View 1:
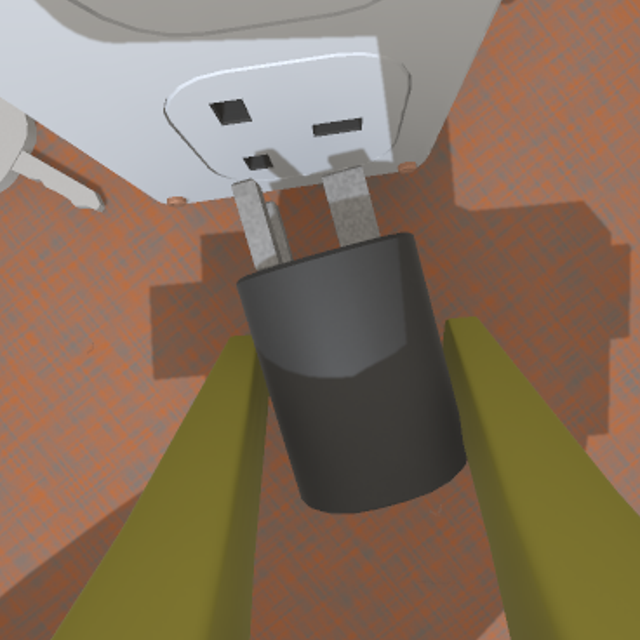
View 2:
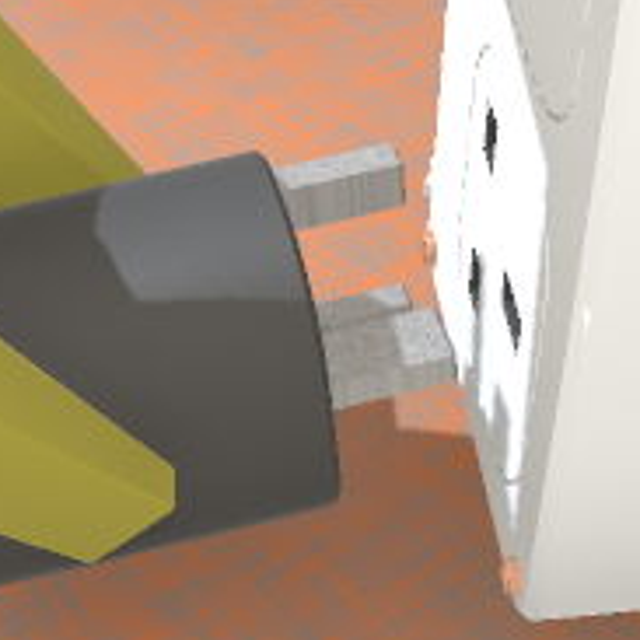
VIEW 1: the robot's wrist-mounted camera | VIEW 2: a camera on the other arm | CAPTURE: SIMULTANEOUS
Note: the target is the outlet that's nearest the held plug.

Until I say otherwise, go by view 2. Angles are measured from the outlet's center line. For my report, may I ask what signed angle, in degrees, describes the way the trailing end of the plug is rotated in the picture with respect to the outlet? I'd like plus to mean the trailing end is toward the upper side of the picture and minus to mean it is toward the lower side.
-9.4°
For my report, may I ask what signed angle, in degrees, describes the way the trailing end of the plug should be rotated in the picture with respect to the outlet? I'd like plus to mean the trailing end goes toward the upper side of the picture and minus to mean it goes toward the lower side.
+9.4°
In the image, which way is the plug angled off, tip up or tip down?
Tip up
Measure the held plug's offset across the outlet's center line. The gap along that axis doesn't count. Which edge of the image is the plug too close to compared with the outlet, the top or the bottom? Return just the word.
bottom
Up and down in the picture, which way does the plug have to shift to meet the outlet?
Up
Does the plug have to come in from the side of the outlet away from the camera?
Yes
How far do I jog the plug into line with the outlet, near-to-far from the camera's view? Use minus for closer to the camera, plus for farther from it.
-3.4 mm
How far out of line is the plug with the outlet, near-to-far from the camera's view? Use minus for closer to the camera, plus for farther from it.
+3.4 mm
